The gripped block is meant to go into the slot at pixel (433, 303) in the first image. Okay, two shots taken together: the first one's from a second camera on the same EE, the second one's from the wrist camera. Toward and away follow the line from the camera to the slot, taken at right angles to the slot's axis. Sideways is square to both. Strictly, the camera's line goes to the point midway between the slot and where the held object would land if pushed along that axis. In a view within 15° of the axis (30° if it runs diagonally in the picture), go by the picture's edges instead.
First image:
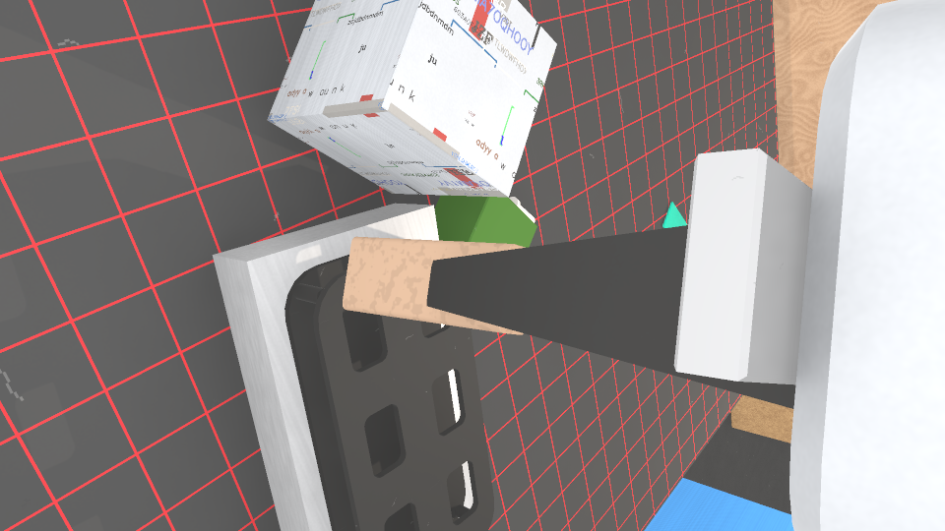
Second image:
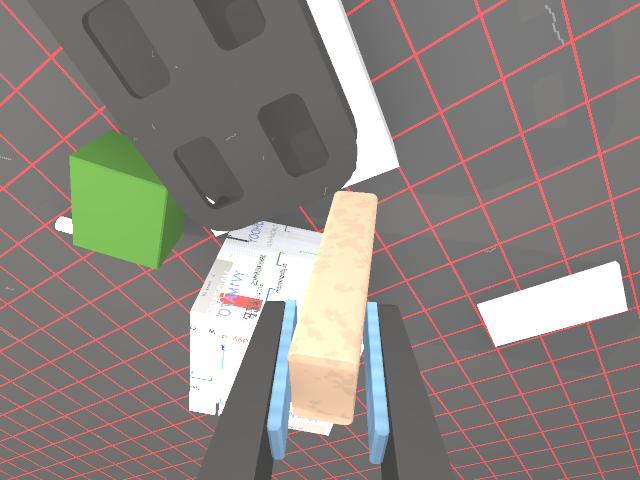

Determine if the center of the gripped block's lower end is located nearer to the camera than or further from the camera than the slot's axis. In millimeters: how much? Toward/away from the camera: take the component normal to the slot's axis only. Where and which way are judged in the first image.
Nearer, 44.8 mm

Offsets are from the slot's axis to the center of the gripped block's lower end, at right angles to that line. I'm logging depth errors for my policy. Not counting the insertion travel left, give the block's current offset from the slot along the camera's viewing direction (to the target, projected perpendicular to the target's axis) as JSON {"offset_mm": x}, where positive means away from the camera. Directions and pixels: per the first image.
{"offset_mm": -44.8}

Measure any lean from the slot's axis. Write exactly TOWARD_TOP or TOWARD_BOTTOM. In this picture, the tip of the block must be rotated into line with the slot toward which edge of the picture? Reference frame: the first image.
TOWARD_TOP

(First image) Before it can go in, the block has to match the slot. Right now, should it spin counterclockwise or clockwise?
counterclockwise

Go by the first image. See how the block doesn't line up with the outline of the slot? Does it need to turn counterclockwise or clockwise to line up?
counterclockwise

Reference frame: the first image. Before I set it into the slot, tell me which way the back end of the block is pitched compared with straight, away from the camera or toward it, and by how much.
Away from the camera by 6.0°

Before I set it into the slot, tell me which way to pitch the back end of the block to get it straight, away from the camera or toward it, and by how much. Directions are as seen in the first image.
Toward the camera by 6.0°

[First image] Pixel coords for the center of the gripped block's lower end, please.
(361, 274)

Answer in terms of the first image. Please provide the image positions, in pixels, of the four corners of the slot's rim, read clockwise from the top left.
(413, 277), (443, 265), (452, 326), (423, 341)

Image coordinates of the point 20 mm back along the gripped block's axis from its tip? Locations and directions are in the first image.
(416, 280)

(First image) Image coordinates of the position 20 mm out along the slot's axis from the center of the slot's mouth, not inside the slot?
(476, 311)

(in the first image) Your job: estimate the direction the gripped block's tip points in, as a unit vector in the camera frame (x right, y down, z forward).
[-0.80, -0.06, 0.60]

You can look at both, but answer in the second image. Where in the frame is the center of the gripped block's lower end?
(354, 223)

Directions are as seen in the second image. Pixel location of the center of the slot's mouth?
(209, 175)

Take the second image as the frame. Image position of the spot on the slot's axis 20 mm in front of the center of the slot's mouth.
(186, 206)

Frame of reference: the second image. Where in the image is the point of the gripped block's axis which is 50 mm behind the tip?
(323, 386)

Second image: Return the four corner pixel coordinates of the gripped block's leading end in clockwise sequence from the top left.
(334, 189), (378, 193), (372, 253), (333, 249)

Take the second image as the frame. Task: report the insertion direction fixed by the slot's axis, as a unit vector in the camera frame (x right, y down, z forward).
[0.07, -0.56, 0.82]

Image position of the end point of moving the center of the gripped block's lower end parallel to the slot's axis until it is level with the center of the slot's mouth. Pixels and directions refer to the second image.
(354, 195)

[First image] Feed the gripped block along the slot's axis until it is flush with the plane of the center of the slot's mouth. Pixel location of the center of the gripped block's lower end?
(328, 268)
